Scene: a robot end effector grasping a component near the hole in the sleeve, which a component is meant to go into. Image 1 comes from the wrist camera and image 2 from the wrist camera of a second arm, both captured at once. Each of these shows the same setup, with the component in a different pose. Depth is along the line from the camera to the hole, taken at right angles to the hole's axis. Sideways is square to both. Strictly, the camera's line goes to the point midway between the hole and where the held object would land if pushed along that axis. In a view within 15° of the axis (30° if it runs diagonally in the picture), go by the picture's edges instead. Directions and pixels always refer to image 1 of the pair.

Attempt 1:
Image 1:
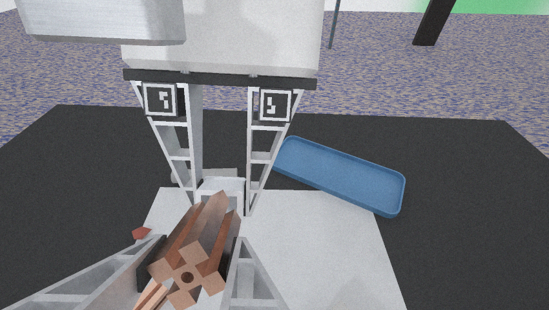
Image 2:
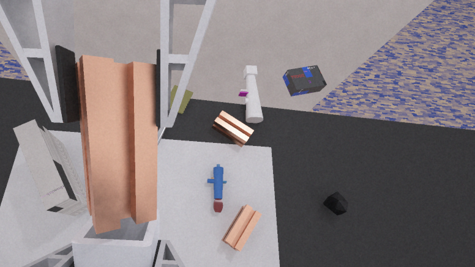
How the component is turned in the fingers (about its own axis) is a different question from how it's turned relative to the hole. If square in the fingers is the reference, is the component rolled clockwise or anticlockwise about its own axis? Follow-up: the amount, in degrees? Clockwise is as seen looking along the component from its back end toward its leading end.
Anticlockwise, 31°
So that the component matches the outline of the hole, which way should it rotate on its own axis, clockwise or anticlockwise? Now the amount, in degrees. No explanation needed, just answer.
Clockwise, 31°
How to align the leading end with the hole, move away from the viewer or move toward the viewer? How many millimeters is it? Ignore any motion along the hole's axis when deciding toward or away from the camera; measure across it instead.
Away, 2 mm
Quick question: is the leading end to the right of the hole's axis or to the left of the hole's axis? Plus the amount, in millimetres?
Left, 1 mm
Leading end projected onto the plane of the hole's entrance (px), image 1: (218,209)
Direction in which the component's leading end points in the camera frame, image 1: [-0.02, -0.19, 0.98]
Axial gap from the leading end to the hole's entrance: 6 mm

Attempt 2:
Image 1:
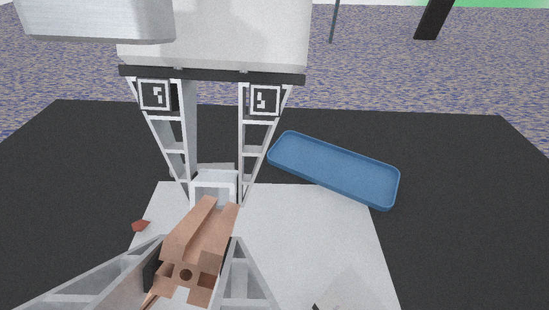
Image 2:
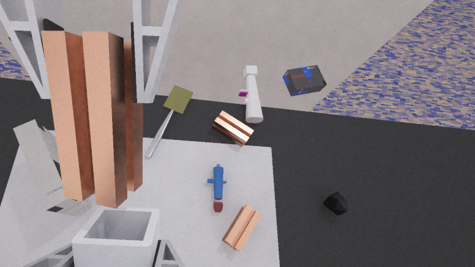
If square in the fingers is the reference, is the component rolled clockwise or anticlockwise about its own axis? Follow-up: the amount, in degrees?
Clockwise, 14°
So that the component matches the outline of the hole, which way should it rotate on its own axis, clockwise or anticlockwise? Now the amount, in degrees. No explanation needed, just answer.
Anticlockwise, 14°
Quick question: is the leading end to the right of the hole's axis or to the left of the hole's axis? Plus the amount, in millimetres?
Right, 6 mm
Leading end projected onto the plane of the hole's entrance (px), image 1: (221,206)
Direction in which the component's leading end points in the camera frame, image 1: [0.00, -0.13, 0.99]
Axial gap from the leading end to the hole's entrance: 13 mm

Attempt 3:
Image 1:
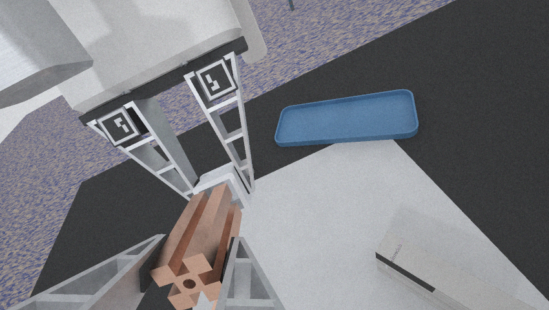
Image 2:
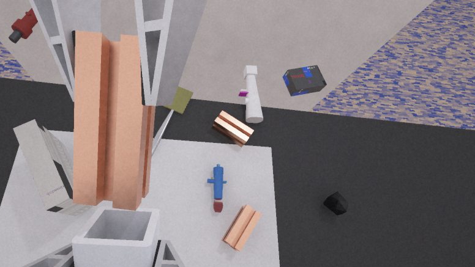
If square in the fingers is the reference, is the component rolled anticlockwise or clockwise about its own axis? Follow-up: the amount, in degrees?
Anticlockwise, 25°
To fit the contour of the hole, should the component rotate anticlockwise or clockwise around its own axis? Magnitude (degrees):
Anticlockwise, 3°
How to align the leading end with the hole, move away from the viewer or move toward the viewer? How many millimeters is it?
Away, 2 mm
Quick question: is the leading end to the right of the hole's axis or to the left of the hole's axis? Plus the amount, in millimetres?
Left, 1 mm
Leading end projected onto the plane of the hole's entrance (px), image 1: (221,196)
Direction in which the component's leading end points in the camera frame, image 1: [-0.01, -0.34, 0.94]
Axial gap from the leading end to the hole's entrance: 12 mm

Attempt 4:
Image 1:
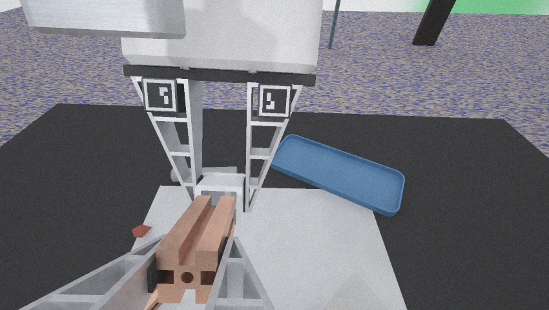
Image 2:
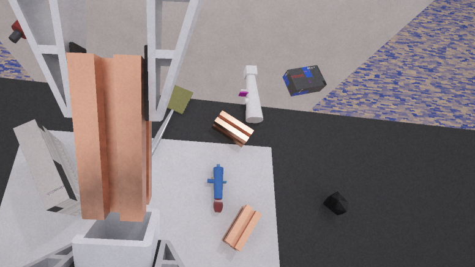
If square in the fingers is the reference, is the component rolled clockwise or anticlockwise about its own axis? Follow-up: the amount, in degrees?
0°
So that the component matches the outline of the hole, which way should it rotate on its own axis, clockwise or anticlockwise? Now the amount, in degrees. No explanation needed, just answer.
0°
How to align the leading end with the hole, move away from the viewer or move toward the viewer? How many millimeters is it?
0 mm
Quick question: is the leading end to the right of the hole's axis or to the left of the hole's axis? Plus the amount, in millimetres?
0 mm
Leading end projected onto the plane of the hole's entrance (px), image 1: (218,208)
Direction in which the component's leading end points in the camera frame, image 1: [-0.02, -0.19, 0.98]
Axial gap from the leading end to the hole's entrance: 7 mm
